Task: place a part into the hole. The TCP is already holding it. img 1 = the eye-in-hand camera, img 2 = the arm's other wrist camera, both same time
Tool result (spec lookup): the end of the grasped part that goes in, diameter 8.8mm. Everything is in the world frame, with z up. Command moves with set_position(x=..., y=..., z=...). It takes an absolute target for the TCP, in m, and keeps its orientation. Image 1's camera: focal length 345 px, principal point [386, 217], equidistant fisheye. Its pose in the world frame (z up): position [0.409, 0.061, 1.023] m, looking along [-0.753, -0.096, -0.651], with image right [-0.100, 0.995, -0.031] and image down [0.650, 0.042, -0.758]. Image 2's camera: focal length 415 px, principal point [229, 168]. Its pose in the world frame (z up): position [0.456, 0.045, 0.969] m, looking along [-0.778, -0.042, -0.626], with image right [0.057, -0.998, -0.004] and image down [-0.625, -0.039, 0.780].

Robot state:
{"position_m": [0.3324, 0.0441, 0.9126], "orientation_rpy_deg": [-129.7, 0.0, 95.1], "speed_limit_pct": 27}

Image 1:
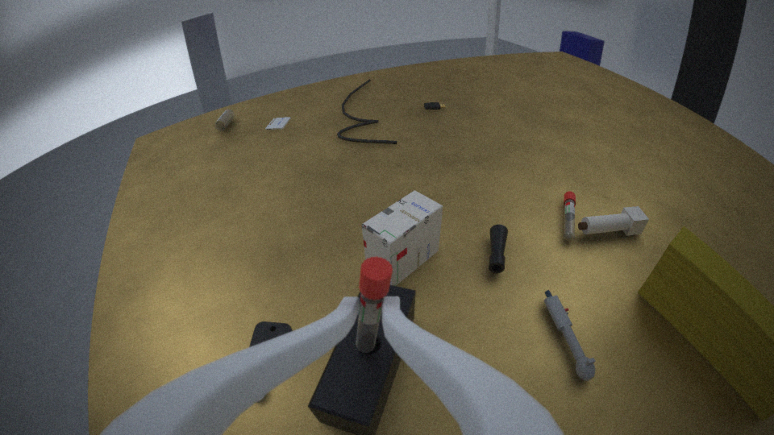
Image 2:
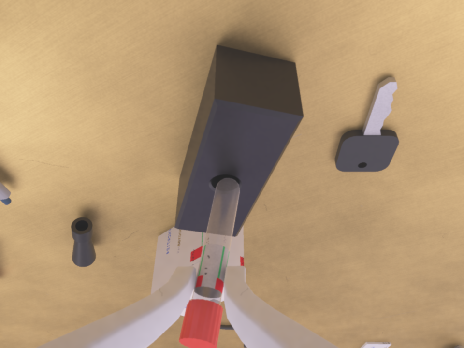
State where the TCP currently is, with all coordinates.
[0.3324, 0.0441, 0.9126]
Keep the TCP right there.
set_position(x=0.3324, y=0.0441, z=0.9126)
